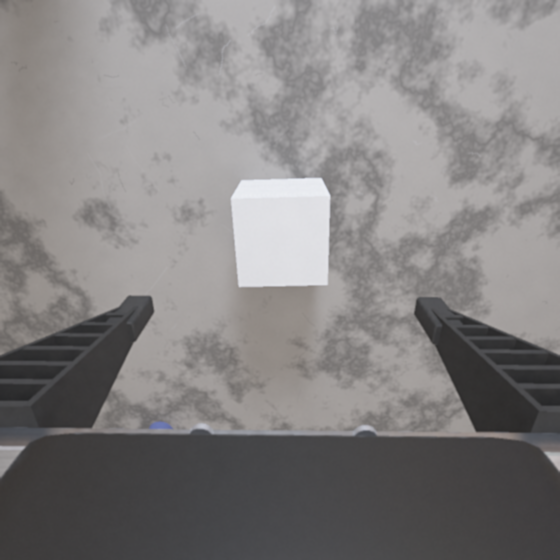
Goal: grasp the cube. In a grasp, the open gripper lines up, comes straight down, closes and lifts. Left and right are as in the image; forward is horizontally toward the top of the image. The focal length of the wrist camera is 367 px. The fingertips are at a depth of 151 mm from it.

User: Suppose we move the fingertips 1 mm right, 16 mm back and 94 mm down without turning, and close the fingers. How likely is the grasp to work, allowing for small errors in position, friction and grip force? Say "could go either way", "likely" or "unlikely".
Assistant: likely

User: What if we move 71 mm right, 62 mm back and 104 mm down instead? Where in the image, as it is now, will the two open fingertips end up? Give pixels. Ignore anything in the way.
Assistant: (306, 310) and (452, 311)

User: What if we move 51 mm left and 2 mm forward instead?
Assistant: (28, 298) and (289, 300)

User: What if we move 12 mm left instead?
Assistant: (124, 304) and (385, 305)

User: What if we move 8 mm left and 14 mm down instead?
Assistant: (145, 289) and (386, 290)
